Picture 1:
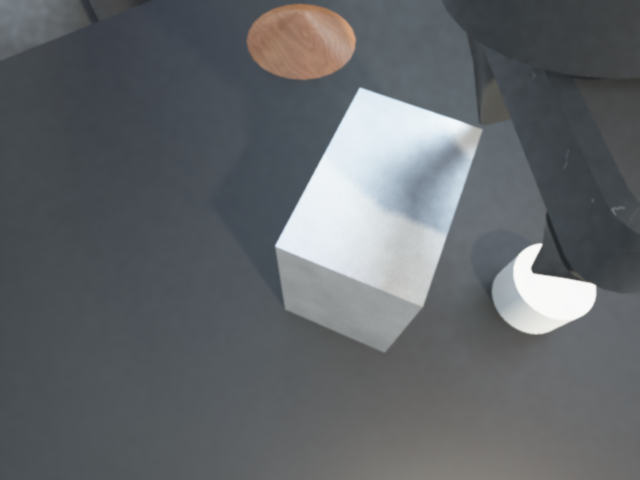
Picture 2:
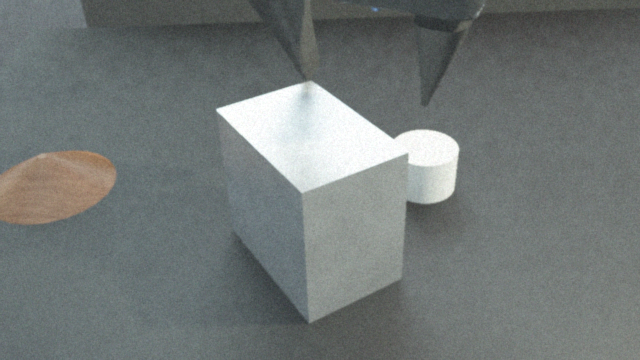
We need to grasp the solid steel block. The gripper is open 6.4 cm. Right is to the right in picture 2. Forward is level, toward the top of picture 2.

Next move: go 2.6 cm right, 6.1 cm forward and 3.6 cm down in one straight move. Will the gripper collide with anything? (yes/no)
no
